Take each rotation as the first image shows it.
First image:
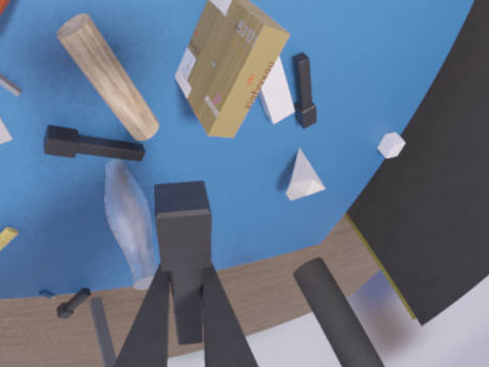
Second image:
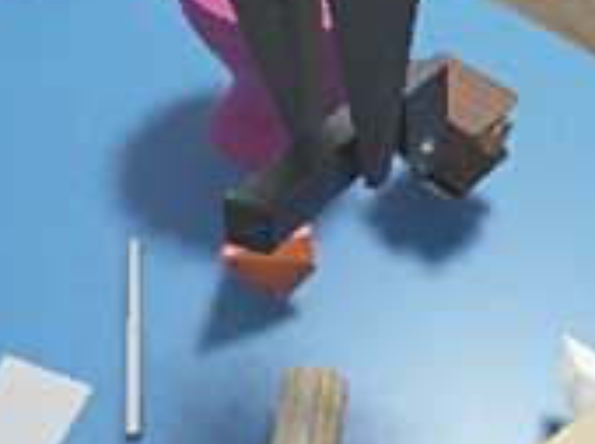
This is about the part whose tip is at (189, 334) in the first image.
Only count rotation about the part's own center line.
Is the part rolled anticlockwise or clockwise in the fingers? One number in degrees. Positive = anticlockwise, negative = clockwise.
5.1
